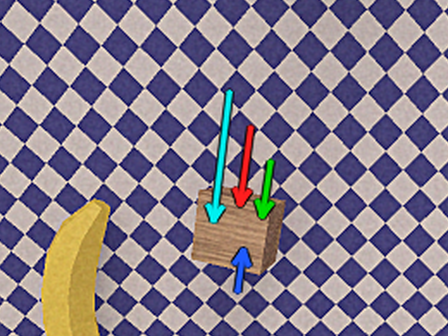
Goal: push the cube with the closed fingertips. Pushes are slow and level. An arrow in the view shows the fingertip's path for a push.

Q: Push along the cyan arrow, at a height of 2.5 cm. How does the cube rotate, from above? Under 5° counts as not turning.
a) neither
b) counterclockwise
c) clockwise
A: b
